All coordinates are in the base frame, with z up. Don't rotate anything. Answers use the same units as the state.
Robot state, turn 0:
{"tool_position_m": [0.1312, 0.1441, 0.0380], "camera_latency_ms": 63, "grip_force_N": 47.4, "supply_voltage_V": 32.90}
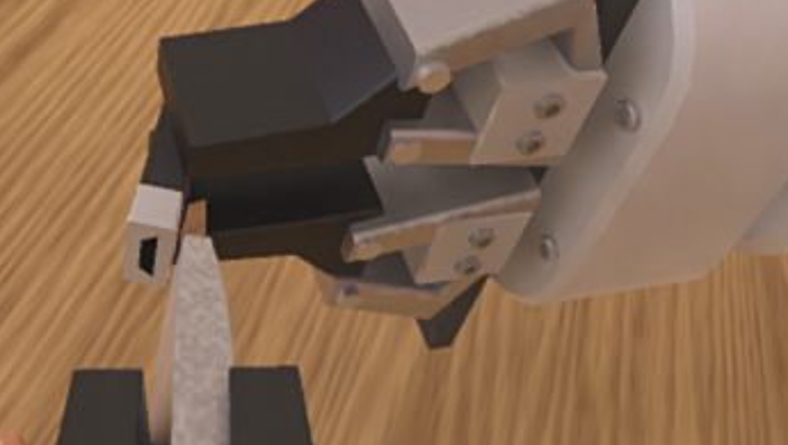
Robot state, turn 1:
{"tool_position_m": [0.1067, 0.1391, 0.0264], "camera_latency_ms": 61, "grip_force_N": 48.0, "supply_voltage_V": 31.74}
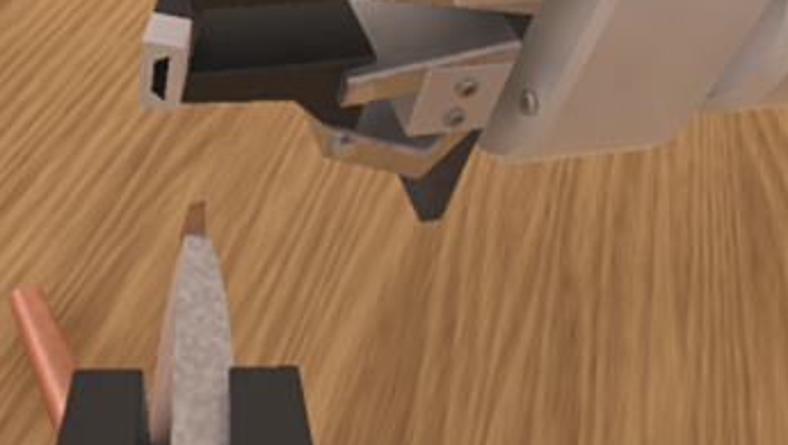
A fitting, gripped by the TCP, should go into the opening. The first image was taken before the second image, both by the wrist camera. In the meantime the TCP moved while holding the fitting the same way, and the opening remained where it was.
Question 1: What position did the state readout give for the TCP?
[0.1067, 0.1391, 0.0264]
